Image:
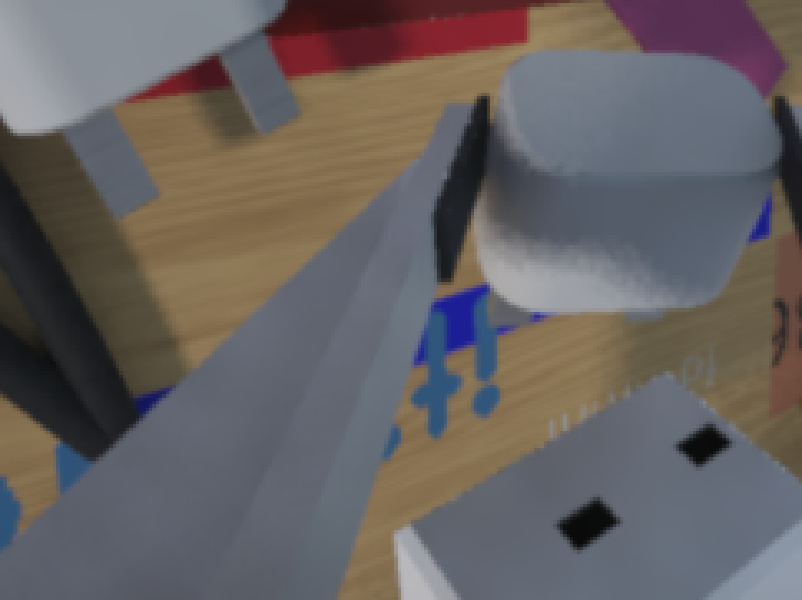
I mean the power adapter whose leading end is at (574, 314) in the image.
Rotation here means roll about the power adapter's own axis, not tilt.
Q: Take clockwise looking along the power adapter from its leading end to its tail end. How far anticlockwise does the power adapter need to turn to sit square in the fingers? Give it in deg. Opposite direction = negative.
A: 14.5
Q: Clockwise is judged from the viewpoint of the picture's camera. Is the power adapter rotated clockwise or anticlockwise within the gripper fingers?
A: Anticlockwise
